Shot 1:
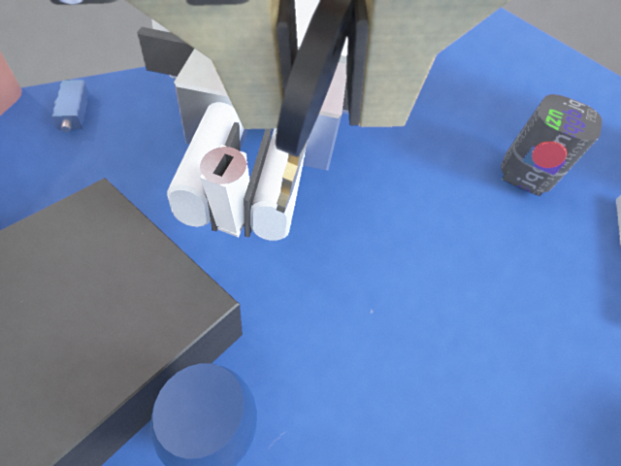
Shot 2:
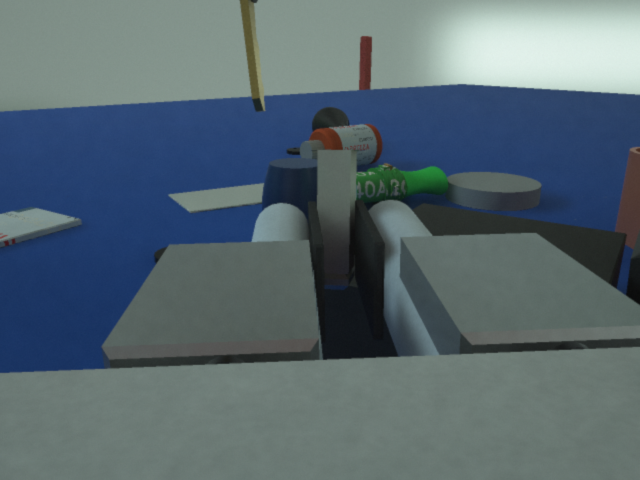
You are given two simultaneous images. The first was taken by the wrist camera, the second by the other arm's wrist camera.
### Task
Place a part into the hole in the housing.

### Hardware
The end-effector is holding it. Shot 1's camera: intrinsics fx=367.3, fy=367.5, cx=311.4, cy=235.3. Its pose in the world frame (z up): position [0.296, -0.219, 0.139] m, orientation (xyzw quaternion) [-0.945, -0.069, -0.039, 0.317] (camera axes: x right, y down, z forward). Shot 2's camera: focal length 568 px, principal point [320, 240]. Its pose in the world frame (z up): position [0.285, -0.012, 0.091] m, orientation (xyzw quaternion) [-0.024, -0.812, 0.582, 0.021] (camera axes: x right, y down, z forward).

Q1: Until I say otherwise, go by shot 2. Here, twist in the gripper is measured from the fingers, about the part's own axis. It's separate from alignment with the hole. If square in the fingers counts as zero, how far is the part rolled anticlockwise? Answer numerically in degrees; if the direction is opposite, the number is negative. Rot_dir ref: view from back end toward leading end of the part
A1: -19
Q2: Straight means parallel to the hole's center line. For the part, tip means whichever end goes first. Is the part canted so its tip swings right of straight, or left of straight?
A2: Right
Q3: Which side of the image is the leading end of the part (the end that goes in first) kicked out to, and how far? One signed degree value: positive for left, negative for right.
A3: -7°
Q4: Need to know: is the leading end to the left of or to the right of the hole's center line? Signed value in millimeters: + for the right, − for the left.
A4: -19.3
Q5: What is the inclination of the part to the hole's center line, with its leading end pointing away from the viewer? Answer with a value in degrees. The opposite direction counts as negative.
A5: 0
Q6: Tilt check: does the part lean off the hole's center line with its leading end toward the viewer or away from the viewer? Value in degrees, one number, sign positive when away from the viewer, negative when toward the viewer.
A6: 0
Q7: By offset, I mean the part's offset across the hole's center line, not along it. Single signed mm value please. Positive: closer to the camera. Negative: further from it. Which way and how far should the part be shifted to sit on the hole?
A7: 16.2
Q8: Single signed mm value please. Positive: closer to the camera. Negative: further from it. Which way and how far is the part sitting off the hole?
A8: -16.2
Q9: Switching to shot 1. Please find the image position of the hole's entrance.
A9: [223, 165]
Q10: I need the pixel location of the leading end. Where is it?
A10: [281, 208]
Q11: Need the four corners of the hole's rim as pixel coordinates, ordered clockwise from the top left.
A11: [224, 153], [234, 156], [222, 177], [212, 173]
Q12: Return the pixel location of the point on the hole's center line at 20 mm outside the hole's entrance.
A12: [211, 111]
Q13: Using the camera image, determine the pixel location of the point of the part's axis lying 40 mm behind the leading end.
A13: [318, 67]
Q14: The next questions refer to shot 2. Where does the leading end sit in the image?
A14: [260, 111]
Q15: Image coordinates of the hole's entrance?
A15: [338, 150]
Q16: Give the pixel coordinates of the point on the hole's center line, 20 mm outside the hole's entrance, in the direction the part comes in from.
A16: [339, 63]
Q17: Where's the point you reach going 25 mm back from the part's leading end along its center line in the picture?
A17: [248, 12]
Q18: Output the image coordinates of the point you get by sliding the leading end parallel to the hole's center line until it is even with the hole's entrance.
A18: [260, 151]
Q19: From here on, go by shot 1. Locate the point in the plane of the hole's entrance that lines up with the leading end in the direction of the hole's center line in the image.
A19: [281, 228]
